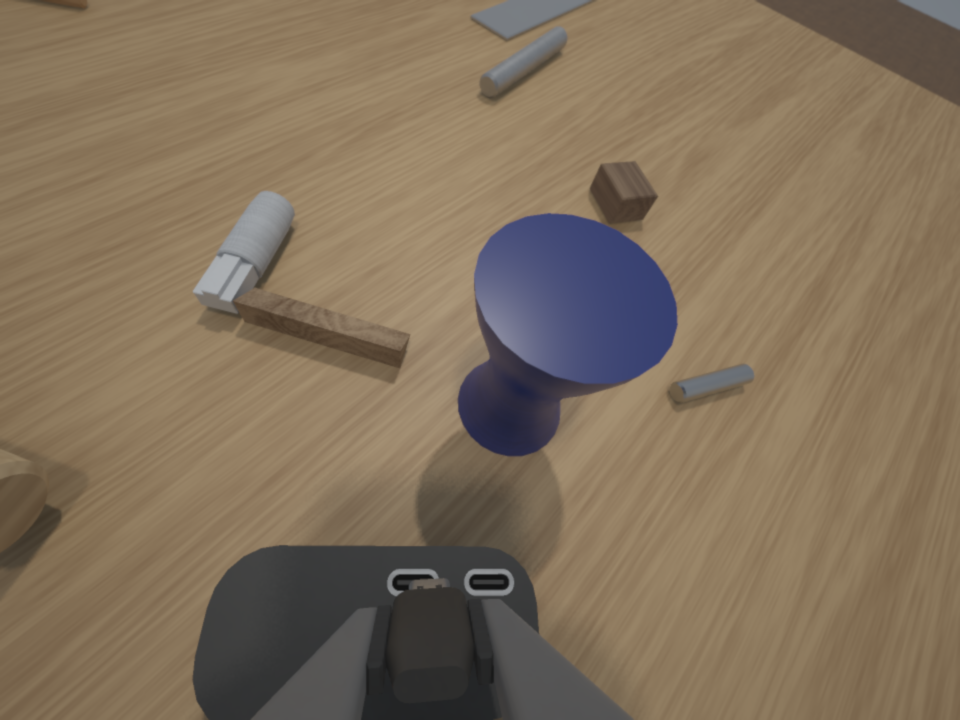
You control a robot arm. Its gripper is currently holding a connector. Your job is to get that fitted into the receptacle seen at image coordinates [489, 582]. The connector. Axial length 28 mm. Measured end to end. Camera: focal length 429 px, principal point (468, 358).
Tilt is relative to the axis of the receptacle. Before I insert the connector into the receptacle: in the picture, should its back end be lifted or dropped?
Lifted

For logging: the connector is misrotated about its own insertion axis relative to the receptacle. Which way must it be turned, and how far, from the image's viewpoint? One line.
clockwise 3.9 degrees

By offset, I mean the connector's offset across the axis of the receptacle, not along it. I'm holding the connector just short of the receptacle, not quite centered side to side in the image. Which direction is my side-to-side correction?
Rightward.

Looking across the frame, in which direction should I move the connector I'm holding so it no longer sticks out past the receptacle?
To the right.

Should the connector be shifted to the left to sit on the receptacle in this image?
No
